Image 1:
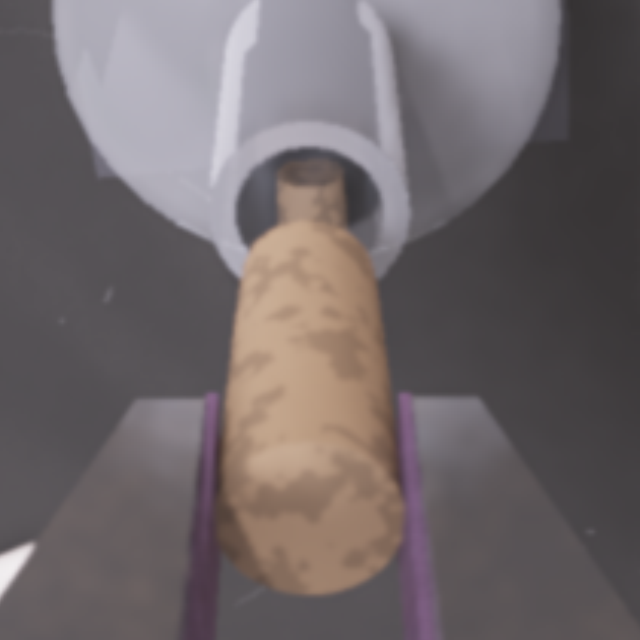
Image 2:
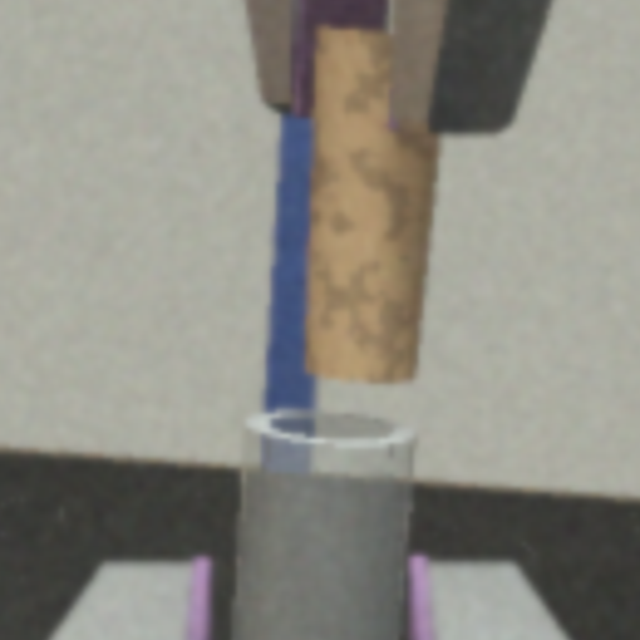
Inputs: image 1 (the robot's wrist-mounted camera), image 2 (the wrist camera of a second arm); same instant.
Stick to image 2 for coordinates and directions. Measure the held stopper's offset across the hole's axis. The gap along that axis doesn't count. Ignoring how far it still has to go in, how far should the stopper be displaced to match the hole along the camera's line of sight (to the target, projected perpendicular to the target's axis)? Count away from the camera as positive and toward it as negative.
-2.8 mm
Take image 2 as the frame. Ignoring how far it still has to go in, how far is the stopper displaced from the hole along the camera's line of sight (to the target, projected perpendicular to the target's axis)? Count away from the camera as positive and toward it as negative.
+2.8 mm
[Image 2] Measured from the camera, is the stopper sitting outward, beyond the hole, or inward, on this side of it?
Outward
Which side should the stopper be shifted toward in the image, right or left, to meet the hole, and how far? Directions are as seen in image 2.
Left, 3.1 mm
